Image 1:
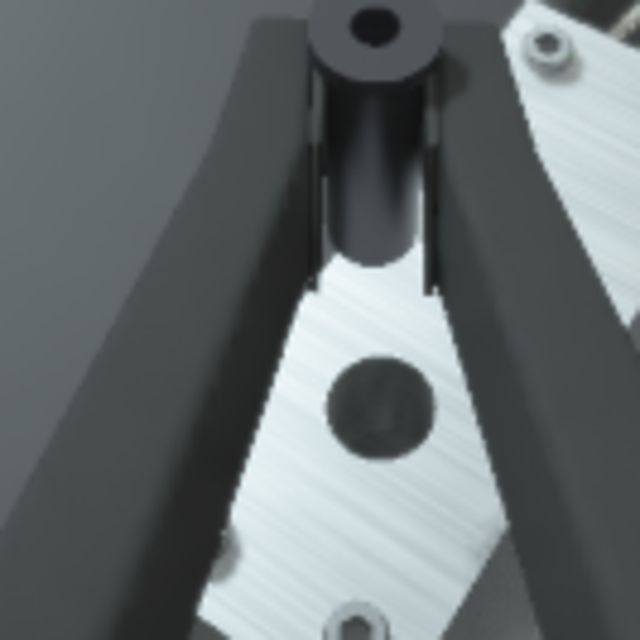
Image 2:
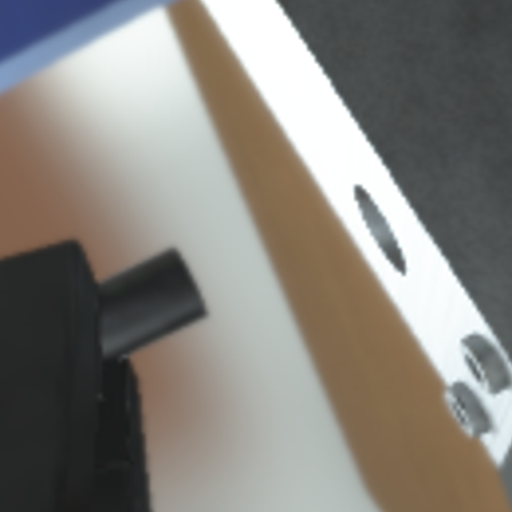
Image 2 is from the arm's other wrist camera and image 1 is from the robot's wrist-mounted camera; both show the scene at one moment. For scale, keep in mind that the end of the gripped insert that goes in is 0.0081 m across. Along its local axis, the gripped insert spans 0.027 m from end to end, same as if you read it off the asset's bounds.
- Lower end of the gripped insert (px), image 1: (372, 226)
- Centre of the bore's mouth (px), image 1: (381, 407)
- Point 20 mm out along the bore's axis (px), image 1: (371, 283)
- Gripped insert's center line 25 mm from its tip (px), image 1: (375, 45)
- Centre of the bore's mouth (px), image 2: (379, 229)
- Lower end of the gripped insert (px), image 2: (190, 281)
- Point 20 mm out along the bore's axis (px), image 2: (199, 324)
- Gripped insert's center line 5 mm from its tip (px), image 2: (146, 302)
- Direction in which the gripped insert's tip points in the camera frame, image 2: [0.90, -0.43, 0.04]
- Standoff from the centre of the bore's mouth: 18 mm
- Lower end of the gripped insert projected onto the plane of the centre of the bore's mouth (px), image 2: (349, 197)
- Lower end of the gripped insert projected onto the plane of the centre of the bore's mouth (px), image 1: (380, 340)
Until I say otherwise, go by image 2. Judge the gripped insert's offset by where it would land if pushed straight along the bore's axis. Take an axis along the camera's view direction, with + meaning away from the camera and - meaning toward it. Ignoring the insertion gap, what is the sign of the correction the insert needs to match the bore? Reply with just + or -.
-
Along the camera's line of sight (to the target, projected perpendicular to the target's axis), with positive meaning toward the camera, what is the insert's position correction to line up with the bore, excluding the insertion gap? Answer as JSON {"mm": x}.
{"mm": 5}
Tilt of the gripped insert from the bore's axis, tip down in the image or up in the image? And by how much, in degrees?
Down, 2 degrees
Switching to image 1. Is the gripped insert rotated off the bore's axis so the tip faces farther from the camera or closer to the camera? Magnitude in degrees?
0 degrees
